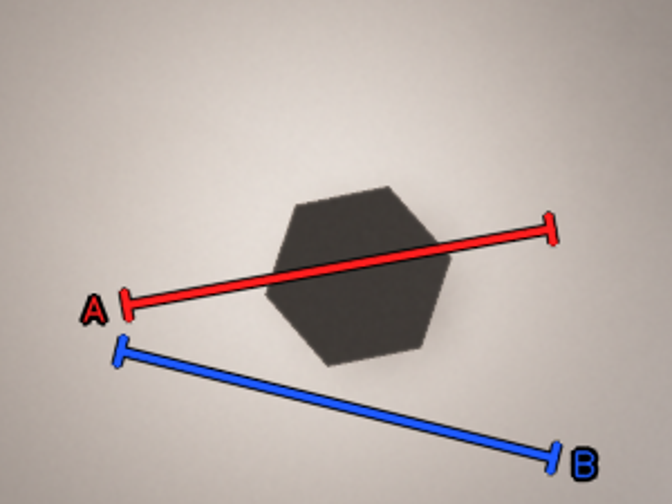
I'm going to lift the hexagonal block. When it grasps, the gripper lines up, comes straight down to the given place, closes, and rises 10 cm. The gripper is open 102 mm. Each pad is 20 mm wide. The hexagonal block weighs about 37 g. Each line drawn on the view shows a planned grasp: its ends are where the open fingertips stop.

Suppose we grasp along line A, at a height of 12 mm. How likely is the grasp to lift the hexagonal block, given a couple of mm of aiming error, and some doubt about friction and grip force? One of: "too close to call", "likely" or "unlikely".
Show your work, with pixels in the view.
Open fingertips: [126, 305] and [550, 229]
Way in: clear.
The fingers overlap it by 30 mm from their tips.
Width at the pads: 38 mm
Once gripped, the pads press on it head-on.
Weight: about 37 g
Center of mass: [360, 276], 3 mm horizontally from the middle of where it's gripped
The pads can hold that.
Answer: likely
